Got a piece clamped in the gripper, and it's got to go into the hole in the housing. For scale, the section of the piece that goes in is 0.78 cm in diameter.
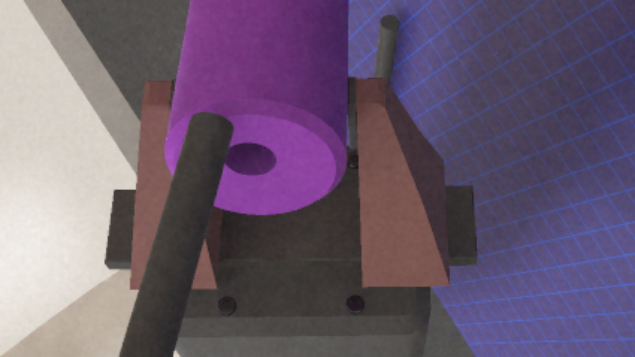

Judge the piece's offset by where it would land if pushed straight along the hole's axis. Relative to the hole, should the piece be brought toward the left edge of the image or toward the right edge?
It should be brought toward the right edge.
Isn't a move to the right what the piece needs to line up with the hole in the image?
Yes
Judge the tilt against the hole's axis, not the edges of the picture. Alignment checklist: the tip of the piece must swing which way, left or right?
left
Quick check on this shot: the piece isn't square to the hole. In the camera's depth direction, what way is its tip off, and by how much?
Toward the camera, 9°
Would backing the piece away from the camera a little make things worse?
No
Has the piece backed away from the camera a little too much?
No
